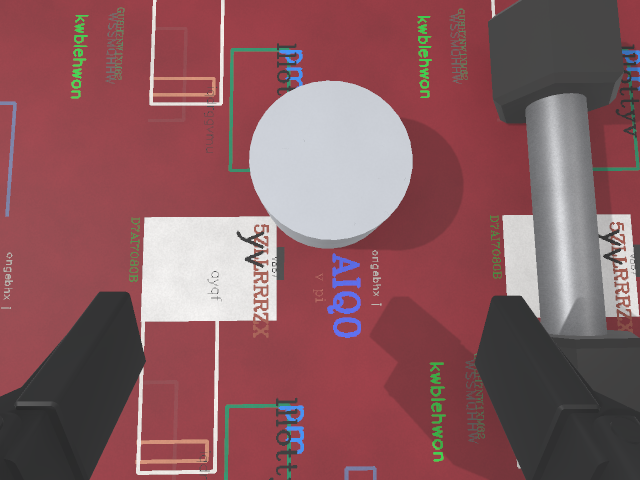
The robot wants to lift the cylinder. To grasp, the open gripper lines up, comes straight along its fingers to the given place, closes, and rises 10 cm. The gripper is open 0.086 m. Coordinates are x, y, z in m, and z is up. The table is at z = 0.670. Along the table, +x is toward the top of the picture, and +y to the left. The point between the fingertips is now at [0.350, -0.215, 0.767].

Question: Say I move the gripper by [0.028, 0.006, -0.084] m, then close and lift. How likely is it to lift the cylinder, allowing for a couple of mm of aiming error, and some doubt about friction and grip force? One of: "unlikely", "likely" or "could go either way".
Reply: unlikely

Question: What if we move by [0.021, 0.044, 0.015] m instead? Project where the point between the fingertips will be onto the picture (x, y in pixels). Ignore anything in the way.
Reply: [111, 237]

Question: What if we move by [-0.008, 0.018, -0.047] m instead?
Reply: [262, 340]

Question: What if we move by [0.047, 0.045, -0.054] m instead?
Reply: [196, 191]

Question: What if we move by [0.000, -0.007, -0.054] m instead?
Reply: [329, 315]

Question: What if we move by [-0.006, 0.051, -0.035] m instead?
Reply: [157, 338]

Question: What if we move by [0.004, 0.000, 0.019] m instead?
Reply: [311, 321]

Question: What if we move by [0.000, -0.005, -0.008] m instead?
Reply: [331, 326]
